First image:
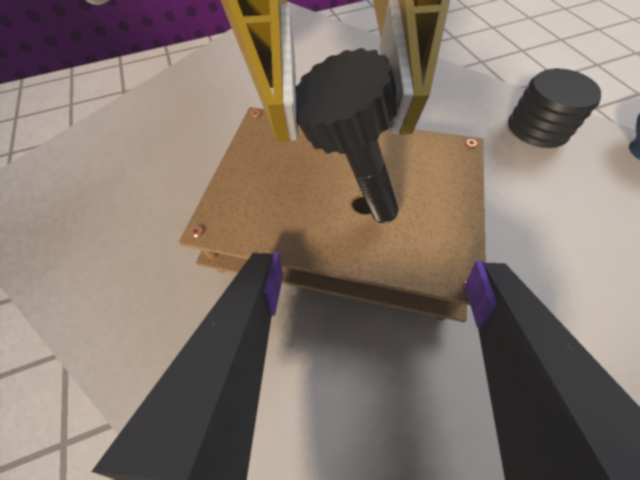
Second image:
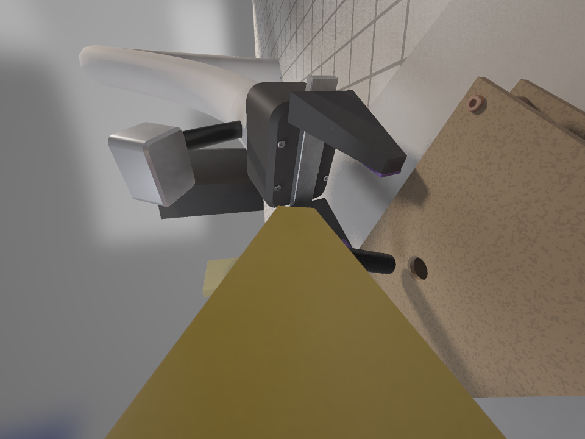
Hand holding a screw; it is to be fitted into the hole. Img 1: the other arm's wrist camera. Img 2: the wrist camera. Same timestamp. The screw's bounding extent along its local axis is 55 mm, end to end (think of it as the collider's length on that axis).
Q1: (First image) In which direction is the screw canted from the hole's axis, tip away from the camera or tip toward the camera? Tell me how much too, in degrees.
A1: Away, 6°

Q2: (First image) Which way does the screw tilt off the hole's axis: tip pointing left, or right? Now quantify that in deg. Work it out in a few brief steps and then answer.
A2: Tip at (385, 212)
50 mm back along its center line: (345, 103)
If it were straight, that would be at (417, 88)
The difference has a component of 67.9 px left
At about 4.29 px/mm, that's 67.9 / 4.29 = 15.8 mm
Its back end leans asin(15.8 / 50) = 18° that way, so its tip points right
=> Right, 18°

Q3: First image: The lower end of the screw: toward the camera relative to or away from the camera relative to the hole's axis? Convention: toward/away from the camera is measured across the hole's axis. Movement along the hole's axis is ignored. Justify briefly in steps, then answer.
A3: The first image: tip at (385, 212), hole at (364, 202)
The second image: tip at (388, 264), hole at (416, 269)
Let g be the gap along the axis, d the offset away from the first image's camera, and s the offset to the right in the first image
s ≈ 8.4 mm
In the first image it looks -2.5 mm out along the axis: 0.6 g + 0.8 d - 0.04 s = -2.5
In the second image it looks 11.6 mm out along the axis: 0.78 g - 0.2 d + 0.6 s = 11.6
Solving: g = 6.5 mm, d = -7.6 mm
=> Toward
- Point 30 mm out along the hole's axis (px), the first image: (373, 145)
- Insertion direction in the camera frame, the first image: [0.03, 0.50, 0.87]
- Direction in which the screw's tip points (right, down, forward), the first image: [0.36, 0.45, 0.82]
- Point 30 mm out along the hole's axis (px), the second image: (356, 279)
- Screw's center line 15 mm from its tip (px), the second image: (364, 260)
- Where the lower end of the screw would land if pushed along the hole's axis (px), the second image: (399, 262)
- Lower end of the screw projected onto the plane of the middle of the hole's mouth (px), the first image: (382, 222)
